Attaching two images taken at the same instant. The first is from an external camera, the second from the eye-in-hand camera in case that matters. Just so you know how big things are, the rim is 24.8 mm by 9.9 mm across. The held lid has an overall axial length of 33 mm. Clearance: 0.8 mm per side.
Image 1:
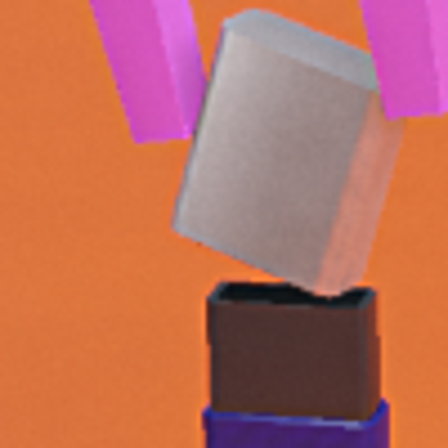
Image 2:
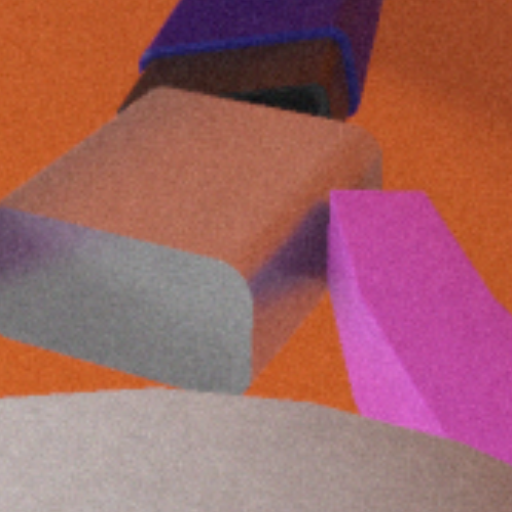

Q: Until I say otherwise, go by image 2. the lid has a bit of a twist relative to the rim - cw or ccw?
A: cw

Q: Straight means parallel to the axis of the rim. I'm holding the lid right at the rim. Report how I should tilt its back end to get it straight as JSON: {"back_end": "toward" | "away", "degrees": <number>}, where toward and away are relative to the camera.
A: {"back_end": "toward", "degrees": 8}

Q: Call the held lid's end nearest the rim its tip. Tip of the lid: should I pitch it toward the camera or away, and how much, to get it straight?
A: Away, 8°

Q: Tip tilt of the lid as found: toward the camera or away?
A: As found, the tip is tilted 8° toward the camera.

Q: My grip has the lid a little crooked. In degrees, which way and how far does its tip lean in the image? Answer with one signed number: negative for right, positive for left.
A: -15°

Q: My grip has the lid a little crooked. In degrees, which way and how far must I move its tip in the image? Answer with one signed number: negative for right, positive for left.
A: 15°

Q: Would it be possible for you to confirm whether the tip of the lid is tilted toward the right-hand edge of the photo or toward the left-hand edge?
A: It is tilted toward the right-hand edge.

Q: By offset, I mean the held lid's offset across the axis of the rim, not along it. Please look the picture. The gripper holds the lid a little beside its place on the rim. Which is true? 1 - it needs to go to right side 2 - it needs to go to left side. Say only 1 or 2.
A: 2

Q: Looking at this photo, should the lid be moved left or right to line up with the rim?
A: It should be moved left.
